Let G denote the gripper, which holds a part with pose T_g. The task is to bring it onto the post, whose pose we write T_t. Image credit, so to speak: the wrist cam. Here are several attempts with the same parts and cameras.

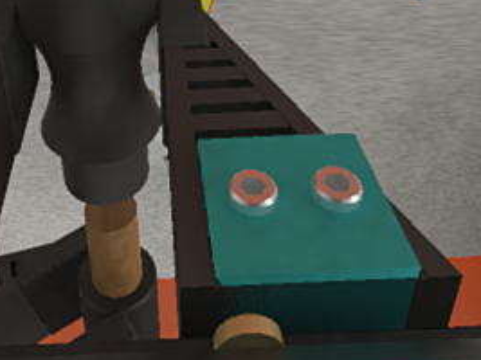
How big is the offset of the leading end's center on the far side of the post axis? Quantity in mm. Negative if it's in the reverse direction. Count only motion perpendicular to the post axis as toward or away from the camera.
0.0
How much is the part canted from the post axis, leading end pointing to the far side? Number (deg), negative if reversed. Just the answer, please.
0.0

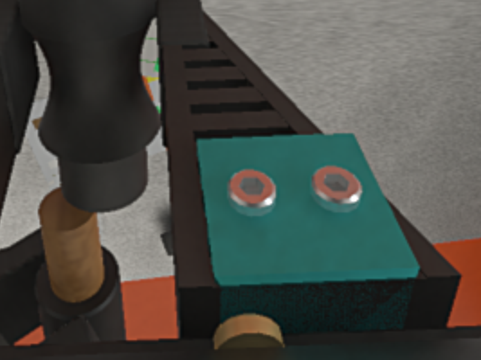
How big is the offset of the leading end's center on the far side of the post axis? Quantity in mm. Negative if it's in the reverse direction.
1.5
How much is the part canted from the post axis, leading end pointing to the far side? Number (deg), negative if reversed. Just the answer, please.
-5.3
